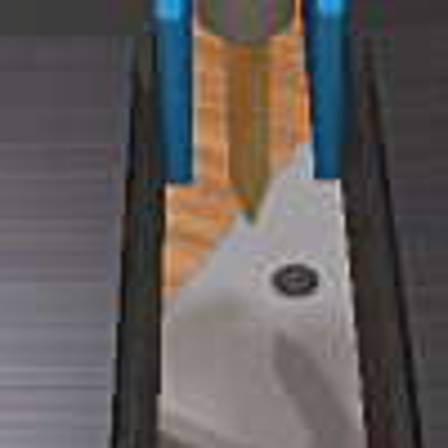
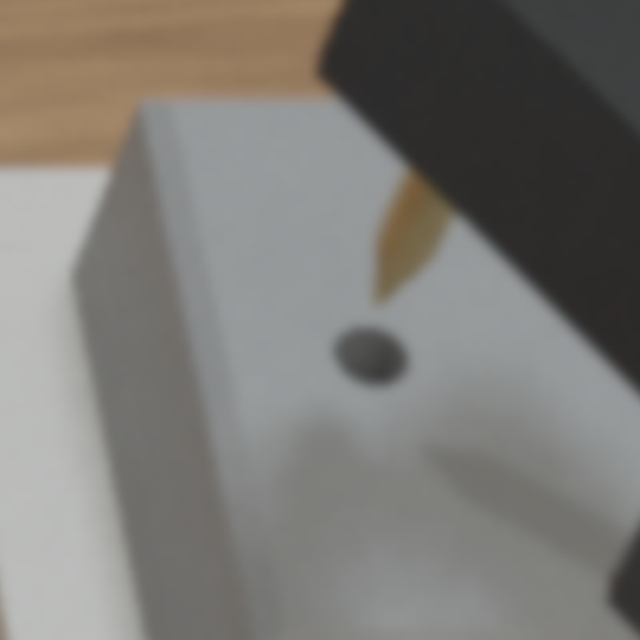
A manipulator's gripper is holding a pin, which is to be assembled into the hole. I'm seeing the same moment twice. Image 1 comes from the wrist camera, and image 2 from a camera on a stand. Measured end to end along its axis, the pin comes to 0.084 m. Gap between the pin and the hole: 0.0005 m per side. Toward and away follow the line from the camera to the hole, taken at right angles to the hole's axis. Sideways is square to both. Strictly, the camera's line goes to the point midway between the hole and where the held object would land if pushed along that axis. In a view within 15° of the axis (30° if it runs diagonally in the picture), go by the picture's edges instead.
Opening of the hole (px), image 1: (295, 281)
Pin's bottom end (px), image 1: (251, 223)
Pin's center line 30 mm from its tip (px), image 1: (246, 22)
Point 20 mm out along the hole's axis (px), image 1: (296, 163)
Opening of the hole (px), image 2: (371, 356)
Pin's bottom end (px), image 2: (377, 303)
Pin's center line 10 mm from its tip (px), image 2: (417, 219)
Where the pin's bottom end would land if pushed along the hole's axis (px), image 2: (332, 398)
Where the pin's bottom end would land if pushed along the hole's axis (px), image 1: (252, 290)

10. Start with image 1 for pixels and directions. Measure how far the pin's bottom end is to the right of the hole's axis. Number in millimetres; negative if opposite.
-5.3

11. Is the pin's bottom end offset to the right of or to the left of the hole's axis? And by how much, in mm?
Left, 5.3 mm

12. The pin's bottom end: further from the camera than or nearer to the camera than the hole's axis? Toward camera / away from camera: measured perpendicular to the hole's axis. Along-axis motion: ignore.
Nearer

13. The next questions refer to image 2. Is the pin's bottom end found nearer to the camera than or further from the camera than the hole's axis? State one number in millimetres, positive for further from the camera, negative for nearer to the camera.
-5.4

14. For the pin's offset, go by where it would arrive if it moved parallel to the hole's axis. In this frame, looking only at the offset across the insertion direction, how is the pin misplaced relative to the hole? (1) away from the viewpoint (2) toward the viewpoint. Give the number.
2
